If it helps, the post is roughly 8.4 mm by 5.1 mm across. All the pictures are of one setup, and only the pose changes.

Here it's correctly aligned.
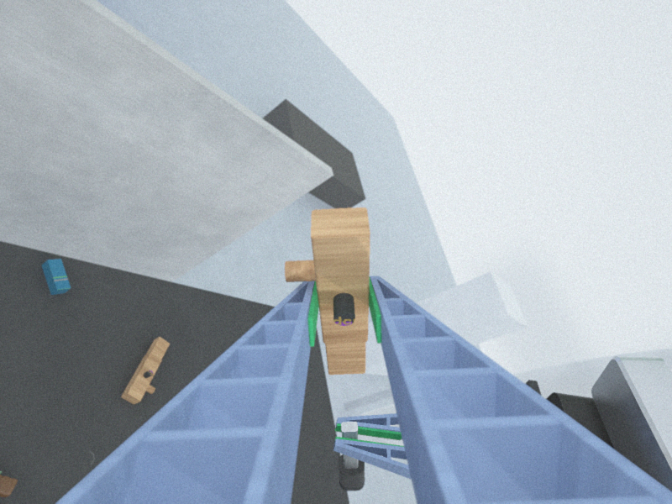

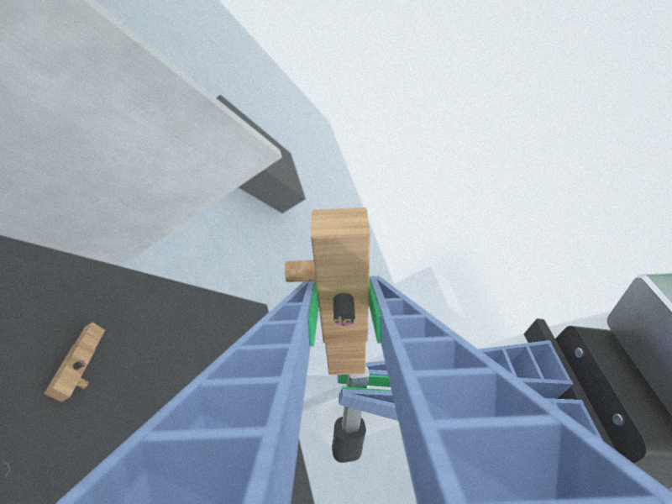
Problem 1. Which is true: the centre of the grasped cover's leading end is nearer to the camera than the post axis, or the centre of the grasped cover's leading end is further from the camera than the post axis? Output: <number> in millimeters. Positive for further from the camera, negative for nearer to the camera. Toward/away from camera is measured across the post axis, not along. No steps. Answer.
-1.6

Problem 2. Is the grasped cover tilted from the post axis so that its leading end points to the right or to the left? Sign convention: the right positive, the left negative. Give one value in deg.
5

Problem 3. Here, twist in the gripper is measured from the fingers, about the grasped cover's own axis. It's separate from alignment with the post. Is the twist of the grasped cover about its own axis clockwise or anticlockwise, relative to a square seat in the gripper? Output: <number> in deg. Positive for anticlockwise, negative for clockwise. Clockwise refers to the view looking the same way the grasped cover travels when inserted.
0
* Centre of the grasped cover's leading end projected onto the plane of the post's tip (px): [345, 373]
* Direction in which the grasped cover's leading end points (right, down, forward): [0.04, 0.72, 0.69]

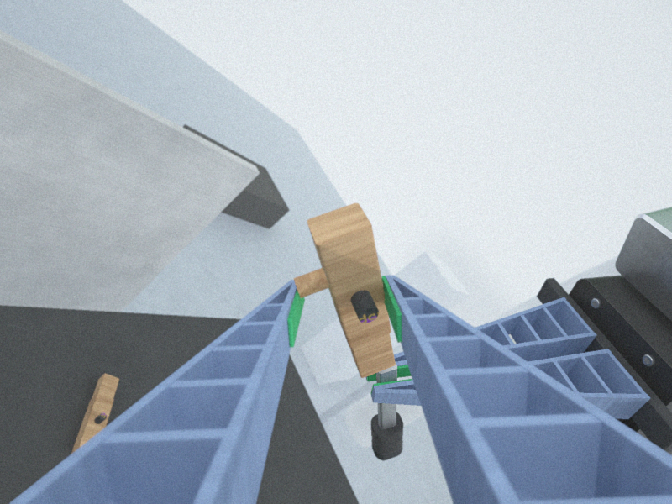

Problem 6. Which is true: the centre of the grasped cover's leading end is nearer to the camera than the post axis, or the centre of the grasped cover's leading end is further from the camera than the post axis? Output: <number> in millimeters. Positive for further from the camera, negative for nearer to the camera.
-2.1

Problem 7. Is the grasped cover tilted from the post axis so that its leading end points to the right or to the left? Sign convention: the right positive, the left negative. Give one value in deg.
6

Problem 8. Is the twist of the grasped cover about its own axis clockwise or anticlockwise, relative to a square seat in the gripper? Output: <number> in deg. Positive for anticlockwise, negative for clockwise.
16
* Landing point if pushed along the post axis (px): [374, 370]
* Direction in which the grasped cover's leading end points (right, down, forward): [0.20, 0.71, 0.68]

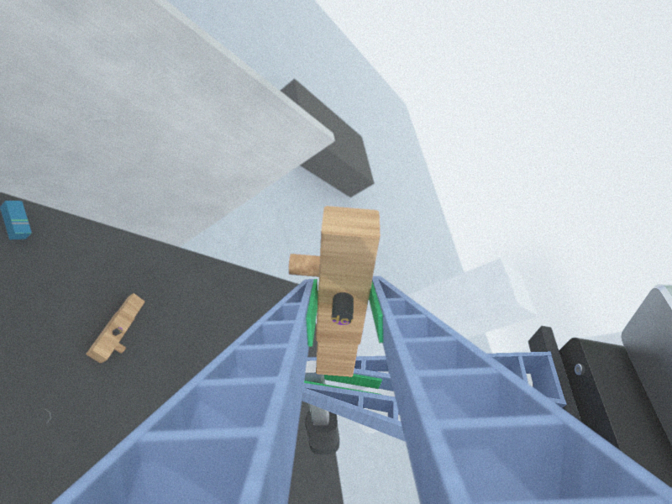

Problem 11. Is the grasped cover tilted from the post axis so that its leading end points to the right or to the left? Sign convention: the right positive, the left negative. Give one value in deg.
-6

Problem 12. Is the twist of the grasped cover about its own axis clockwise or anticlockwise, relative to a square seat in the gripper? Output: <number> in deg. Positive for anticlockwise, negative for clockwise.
-4
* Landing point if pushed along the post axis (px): [335, 364]
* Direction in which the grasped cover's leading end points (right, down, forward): [-0.06, 0.73, 0.68]

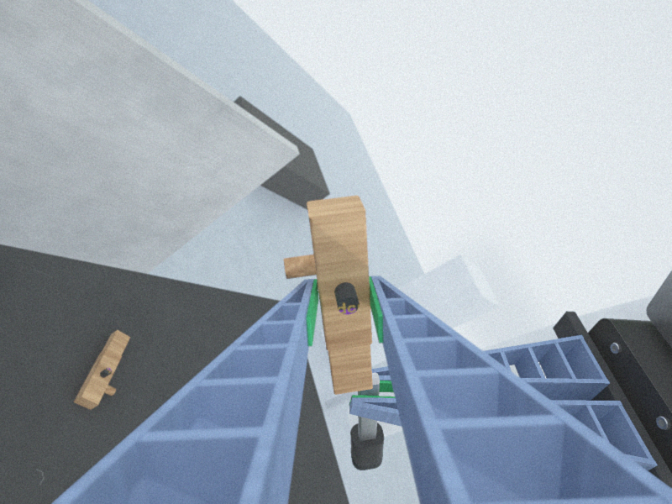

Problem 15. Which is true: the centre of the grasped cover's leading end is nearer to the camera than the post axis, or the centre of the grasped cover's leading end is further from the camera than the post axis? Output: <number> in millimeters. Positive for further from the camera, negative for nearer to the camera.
-2.7

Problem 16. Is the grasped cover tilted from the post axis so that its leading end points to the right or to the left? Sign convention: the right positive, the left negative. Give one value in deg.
3

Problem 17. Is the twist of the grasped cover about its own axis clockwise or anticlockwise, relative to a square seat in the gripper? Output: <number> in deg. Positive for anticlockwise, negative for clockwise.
7
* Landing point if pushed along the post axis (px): [351, 385]
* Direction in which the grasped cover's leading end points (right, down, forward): [0.08, 0.86, 0.51]

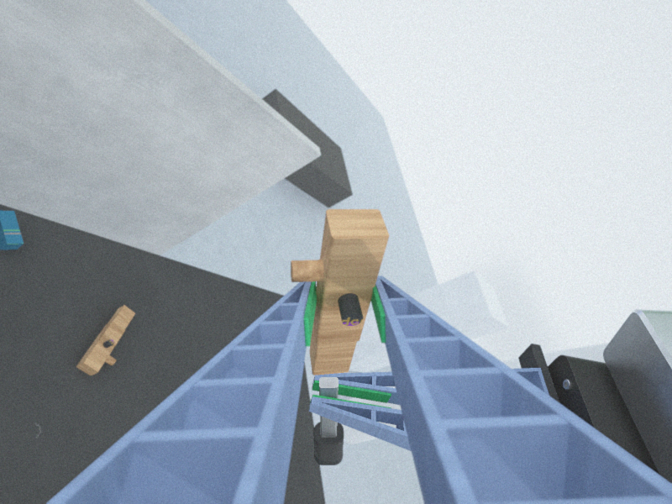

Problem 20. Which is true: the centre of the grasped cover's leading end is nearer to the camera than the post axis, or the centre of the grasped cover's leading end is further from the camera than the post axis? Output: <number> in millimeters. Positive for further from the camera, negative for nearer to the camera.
-0.3

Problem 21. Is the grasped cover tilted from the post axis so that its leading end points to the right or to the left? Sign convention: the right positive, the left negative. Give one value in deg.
-6

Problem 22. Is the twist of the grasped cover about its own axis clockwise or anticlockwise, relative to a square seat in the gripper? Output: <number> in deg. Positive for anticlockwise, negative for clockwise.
8
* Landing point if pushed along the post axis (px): [328, 383]
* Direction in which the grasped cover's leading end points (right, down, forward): [-0.12, 0.71, 0.69]

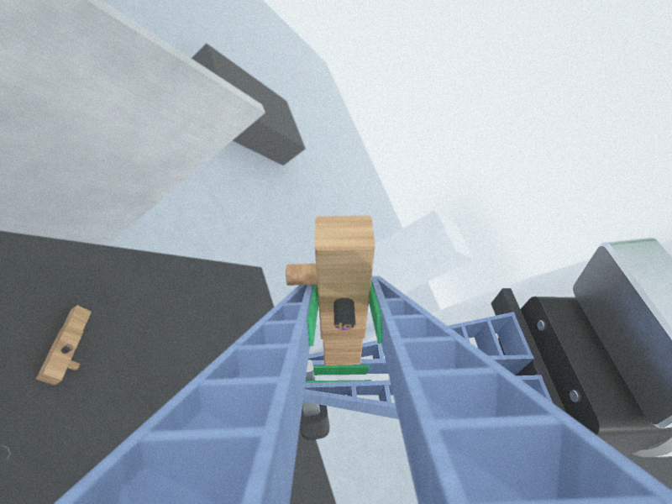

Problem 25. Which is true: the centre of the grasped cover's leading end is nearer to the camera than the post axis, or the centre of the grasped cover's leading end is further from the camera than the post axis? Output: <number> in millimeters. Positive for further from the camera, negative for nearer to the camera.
3.2

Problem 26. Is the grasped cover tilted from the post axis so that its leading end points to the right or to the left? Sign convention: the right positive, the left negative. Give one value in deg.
-1

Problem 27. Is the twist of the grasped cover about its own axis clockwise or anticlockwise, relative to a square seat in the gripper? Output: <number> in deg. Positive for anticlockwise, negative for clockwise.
0
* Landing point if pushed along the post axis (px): [342, 354]
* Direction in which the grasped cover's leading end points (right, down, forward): [0.00, 0.64, 0.77]

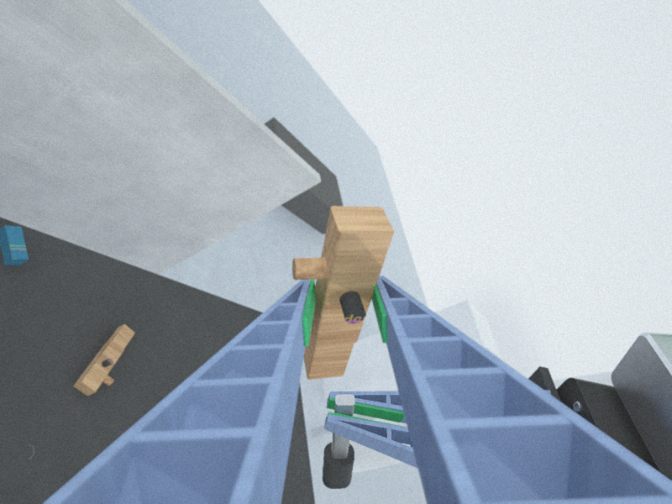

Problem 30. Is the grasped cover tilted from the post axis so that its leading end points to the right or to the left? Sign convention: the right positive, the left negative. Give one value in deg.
-7

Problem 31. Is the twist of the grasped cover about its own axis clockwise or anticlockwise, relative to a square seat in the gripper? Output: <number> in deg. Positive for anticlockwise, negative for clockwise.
11
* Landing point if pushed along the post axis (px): [321, 398]
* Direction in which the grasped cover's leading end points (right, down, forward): [-0.17, 0.75, 0.64]
